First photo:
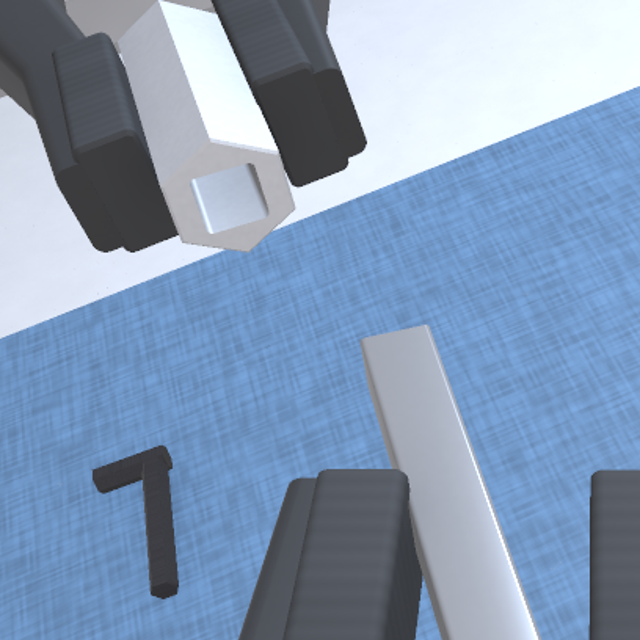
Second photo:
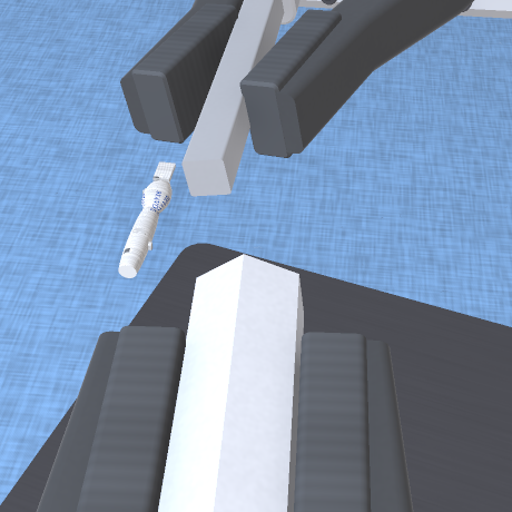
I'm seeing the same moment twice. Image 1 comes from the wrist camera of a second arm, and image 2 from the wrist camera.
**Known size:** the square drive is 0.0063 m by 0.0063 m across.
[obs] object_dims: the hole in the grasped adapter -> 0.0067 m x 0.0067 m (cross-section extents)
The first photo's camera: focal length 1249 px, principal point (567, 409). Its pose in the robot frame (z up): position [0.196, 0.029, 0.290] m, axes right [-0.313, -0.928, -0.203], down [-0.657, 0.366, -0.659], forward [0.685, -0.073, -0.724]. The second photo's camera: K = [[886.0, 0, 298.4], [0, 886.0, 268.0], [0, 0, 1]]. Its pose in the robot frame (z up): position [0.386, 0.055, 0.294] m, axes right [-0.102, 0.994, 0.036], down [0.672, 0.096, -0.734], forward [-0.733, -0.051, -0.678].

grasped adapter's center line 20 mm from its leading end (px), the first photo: (198, 111)

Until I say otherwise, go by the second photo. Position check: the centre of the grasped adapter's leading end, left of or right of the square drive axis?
right

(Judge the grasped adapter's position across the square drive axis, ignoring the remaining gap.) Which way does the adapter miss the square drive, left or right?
right
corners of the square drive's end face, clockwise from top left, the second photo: (181, 161), (222, 159), (231, 194), (191, 196)
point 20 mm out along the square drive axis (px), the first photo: (357, 230)

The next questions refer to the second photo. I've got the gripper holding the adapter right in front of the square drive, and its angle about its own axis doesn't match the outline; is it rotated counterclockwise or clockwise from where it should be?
It's rotated 4° clockwise from where it should be.
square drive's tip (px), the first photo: (398, 357)
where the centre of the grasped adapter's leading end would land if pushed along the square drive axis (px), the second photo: (281, 165)

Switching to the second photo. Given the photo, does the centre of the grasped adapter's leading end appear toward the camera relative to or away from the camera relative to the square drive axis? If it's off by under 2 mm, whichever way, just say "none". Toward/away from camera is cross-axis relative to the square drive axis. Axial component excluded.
toward
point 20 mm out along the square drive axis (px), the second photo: (176, 266)
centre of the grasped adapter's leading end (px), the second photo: (251, 295)

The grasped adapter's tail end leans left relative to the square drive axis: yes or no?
no

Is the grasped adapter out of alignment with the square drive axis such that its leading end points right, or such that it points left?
left
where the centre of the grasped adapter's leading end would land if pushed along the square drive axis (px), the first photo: (267, 373)
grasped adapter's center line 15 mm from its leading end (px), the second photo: (241, 393)
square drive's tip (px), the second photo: (206, 178)
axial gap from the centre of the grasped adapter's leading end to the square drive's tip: 27.6 mm
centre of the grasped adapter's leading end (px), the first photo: (230, 198)

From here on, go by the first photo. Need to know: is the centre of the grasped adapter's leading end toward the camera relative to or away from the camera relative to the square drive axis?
toward

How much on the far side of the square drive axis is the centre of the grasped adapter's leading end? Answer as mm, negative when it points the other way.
-2.0
